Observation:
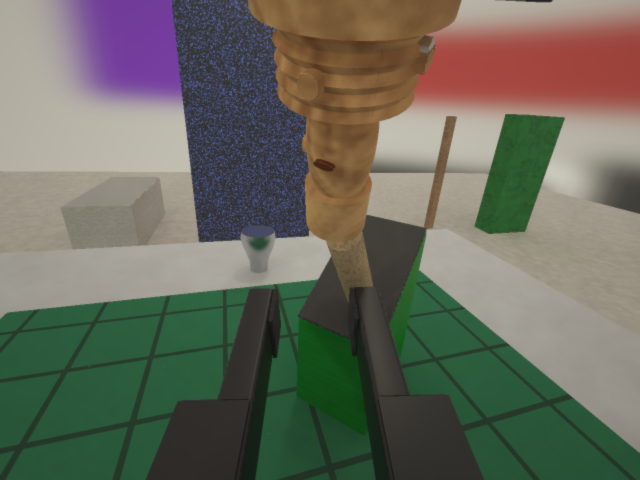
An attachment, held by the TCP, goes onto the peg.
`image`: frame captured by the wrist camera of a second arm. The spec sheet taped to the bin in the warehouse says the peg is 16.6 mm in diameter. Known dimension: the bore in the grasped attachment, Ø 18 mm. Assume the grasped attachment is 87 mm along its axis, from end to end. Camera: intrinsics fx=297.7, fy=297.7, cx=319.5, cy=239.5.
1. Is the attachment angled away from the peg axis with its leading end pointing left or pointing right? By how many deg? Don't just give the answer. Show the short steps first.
Leading end at (335, 220)
50 mm back along its center line: (345, 89)
If it were straight, that would be at (298, 96)
The difference has a component of 46.6 px right
At about 3.85 px/mm, that's 46.6 / 3.85 = 12.1 mm
Its tail end leans asin(12.1 / 50) = 14° that way, so its leading end points left
Answer: 14° left
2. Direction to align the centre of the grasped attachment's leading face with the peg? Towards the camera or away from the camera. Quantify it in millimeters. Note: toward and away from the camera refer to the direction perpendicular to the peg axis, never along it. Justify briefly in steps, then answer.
Leading end at (335, 220), peg at (342, 232)
Gap along the axis ≈ 14.1 mm
Pushed straight on, it lands at (341, 241)
Its miss has a component of 8.1 px towards the camera
Scale that way ≈ 1.79 px/mm
Offset = 8.1 / 1.79 = 4.5 mm
Answer: 4.5 mm away
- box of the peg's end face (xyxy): [328, 221, 357, 244]
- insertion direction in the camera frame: [0.23, 0.60, 0.77]
